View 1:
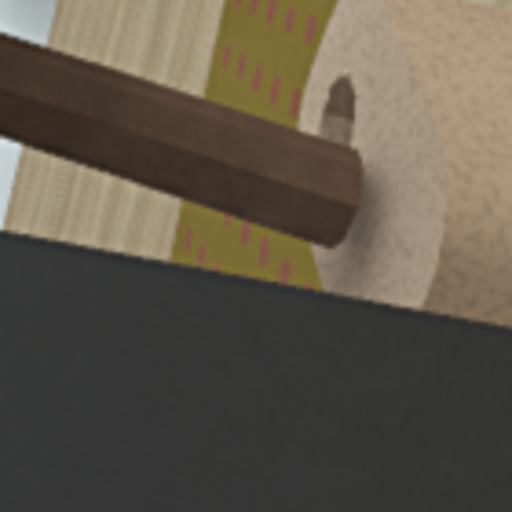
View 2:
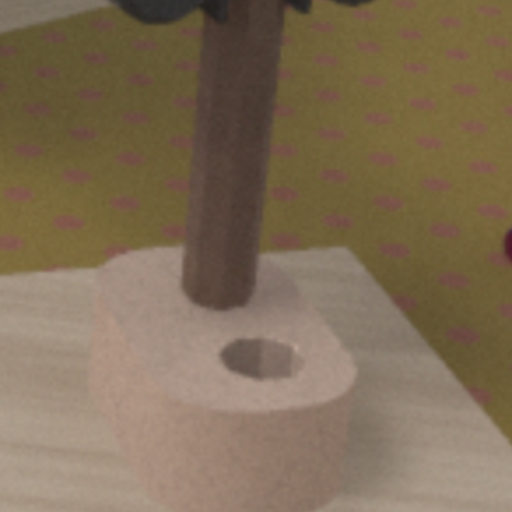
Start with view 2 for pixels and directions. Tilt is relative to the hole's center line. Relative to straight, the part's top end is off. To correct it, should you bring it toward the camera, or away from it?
away
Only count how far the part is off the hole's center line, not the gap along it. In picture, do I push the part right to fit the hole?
Yes
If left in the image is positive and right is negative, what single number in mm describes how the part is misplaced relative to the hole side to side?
+6.2 mm
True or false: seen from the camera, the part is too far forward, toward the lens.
False
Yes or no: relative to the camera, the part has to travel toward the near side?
Yes
